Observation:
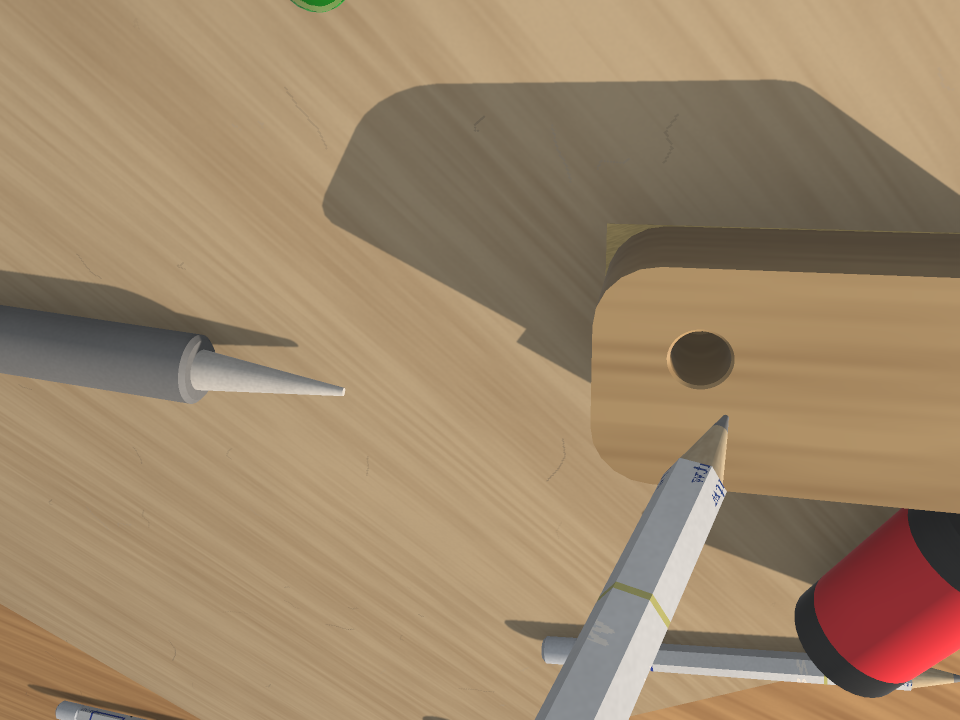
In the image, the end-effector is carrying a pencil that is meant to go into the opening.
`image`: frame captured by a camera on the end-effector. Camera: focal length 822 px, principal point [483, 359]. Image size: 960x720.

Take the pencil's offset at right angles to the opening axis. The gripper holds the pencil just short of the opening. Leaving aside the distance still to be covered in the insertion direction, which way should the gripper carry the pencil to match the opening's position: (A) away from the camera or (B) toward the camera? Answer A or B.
A
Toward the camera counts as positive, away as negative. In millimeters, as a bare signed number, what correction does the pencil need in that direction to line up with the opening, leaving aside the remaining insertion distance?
-3.2
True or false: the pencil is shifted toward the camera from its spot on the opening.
True
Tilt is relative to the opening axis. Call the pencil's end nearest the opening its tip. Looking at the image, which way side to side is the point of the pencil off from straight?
Right
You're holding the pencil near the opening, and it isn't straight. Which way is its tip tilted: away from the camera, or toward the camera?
toward
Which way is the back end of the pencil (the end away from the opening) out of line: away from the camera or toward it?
Away from the camera
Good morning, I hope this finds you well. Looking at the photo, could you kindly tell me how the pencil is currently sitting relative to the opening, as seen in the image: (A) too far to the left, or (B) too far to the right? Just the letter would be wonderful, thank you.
B
